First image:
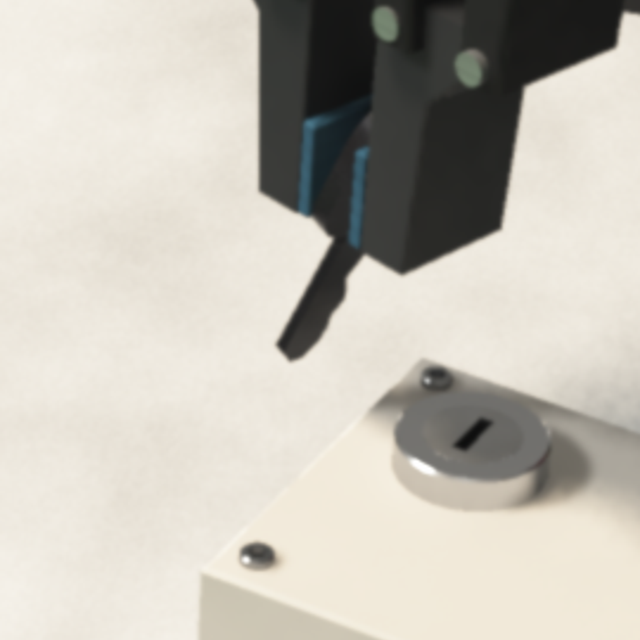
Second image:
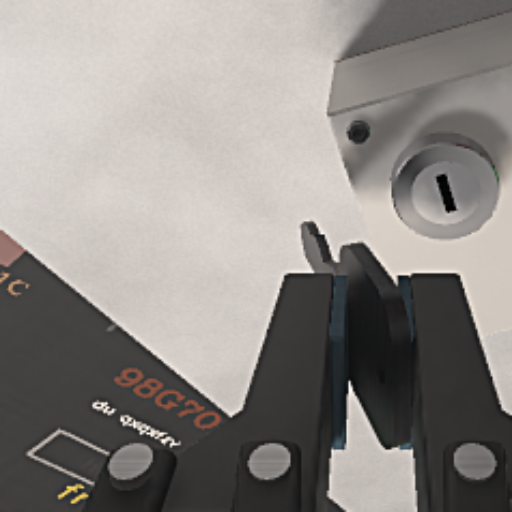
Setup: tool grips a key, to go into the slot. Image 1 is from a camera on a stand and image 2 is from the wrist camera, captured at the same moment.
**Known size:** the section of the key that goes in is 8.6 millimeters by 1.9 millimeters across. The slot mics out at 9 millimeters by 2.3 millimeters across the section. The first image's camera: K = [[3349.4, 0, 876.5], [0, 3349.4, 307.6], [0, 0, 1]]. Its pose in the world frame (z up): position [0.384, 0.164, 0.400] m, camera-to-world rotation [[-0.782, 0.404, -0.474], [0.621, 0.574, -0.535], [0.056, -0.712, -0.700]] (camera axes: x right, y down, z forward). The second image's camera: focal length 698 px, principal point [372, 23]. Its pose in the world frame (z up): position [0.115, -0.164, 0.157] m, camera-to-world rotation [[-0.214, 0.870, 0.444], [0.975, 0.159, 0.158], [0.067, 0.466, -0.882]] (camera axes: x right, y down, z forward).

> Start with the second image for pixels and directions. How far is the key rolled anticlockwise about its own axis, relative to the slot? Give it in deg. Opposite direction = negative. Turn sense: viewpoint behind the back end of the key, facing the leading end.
-17
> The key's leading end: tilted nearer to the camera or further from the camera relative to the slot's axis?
further
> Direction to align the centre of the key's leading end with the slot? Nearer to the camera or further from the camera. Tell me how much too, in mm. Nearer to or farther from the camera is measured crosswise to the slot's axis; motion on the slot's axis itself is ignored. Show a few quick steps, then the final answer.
The second image: leading end at [305, 230], slot at [446, 193]
The first image: leading end at [292, 355], slot at [473, 434]
Let g be the gap along the axis, d the offset away from the second image's camera, and s the offset to the right in the second image
s ≈ -29.7 mm
In the second image it looks 1.9 mm out along the axis: 0.49 g + 0.86 d + 0.18 s = 1.9
In the first image it looks 9.0 mm out along the axis: 0.82 g - 0.43 d - 0.37 s = 9.0
Solving: g = 1.5 mm, d = 7.6 mm
Final answer: 7.6 mm nearer
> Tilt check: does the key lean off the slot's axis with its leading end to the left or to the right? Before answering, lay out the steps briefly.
Leading end at [305, 230]
50 mm back along its center line: [392, 372]
If it were straight, that would be at [272, 422]
The difference has a component of 119.9 px to the right
At about 7.02 px/mm, that's 119.9 / 7.02 = 17.1 mm
Its back end leans asin(17.1 / 50) = 20° that way, so its leading end points to the left
Final answer: left
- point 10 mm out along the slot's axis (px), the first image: [478, 377]
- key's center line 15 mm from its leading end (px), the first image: [330, 286]
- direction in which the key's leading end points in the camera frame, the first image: [-0.47, 0.68, 0.57]
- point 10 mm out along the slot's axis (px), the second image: [451, 218]
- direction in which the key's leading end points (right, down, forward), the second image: [-0.34, -0.13, 0.93]
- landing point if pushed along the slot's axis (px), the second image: [305, 226]
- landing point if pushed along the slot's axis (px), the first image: [291, 364]
